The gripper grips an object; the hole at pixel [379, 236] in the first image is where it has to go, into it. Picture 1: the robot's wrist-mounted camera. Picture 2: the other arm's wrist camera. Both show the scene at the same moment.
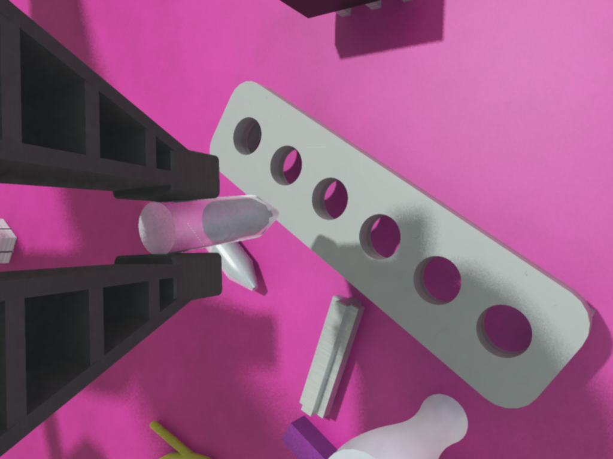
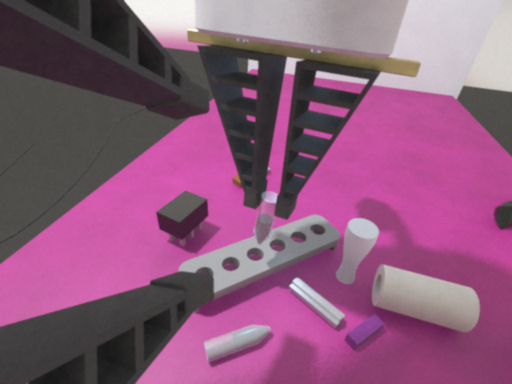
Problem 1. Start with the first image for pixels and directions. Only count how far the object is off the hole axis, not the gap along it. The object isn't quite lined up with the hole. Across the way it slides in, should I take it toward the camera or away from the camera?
toward
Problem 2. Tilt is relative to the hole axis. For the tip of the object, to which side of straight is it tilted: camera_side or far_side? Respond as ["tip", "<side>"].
["tip", "far_side"]
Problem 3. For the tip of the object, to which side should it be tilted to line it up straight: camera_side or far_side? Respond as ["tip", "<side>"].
["tip", "camera_side"]
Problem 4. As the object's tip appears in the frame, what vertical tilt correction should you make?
Tip tilted down
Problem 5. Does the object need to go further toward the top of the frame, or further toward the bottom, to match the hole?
Further toward the bottom
